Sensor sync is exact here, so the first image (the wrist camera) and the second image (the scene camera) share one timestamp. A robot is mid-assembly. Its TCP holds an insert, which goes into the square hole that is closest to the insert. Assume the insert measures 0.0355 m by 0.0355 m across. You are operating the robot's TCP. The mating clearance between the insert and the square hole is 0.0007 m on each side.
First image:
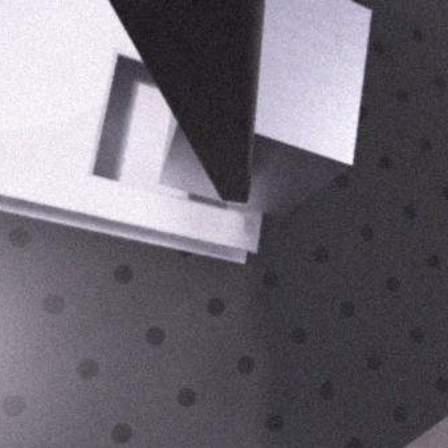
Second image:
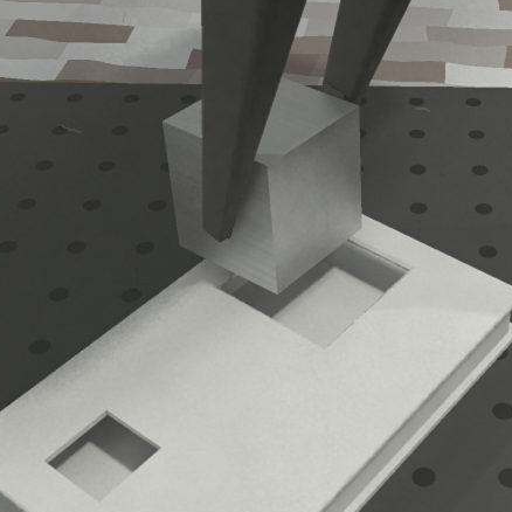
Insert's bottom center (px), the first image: (232, 141)
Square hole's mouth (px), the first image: (173, 130)
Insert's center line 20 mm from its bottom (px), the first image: (254, 105)
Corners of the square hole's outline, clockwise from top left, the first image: (117, 50), (245, 92), (227, 208), (91, 173)
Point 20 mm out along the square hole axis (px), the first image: (182, 87)
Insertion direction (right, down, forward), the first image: [-0.31, 0.11, 0.95]
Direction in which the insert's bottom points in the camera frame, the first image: [-0.34, 0.07, 0.94]
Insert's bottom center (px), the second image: (271, 236)
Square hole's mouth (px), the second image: (314, 276)
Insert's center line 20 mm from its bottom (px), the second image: (266, 176)
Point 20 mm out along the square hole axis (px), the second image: (312, 219)
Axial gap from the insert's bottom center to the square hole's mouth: 5.2 mm
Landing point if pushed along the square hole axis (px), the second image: (272, 250)
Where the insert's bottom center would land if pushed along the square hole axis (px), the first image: (228, 150)
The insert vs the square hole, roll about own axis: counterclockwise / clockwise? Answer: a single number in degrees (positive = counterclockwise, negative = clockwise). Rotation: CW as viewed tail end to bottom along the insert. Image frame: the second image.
0
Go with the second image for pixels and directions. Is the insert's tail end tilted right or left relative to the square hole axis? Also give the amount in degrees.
0°
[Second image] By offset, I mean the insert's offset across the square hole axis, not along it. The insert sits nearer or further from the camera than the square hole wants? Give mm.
Further, 11.8 mm.
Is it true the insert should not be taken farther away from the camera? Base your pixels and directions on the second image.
Yes
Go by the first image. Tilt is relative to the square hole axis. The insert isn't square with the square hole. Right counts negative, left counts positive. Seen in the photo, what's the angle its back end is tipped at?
-3°
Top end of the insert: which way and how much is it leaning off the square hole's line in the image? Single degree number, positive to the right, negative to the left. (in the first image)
3°
